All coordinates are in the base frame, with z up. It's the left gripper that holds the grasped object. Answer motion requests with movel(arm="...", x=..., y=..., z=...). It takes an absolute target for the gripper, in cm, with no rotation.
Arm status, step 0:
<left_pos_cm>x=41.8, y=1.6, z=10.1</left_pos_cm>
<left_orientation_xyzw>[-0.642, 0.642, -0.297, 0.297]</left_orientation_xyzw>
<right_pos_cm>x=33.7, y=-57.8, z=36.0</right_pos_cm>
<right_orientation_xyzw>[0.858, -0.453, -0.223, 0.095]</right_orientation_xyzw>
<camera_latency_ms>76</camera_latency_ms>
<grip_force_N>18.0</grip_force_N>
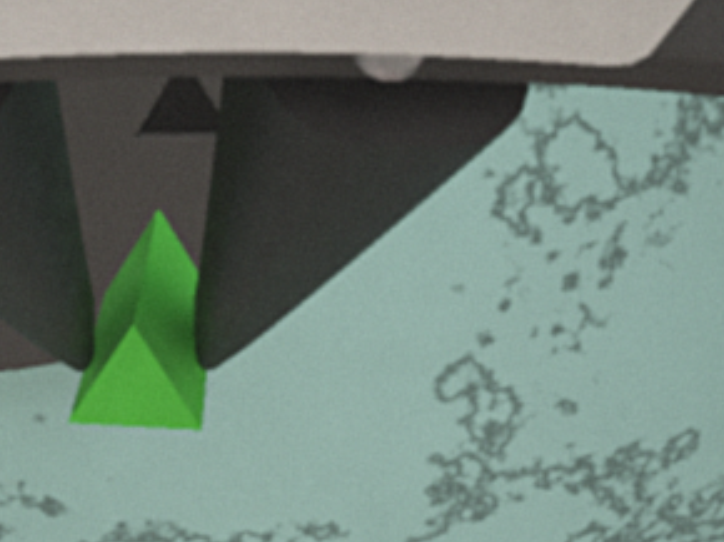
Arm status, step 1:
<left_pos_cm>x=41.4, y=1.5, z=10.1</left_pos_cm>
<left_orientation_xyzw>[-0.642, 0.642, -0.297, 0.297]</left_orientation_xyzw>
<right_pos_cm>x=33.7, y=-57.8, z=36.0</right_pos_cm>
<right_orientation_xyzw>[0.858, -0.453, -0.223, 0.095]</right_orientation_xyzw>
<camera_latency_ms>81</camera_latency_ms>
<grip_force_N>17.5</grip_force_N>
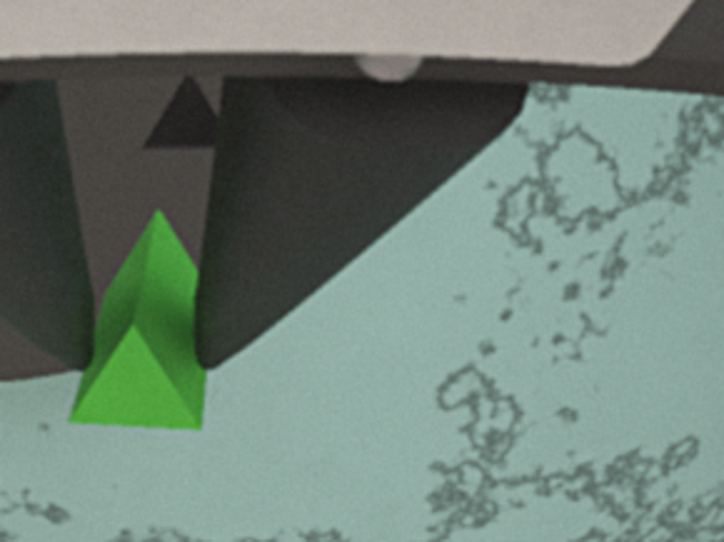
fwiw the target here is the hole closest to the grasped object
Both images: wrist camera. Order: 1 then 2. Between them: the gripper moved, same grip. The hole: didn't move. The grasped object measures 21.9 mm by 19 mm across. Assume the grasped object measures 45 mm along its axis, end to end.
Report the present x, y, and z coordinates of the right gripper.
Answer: x=33.7, y=-57.8, z=36.0
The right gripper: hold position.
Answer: movel(arm="right", x=33.7, y=-57.8, z=36.0)
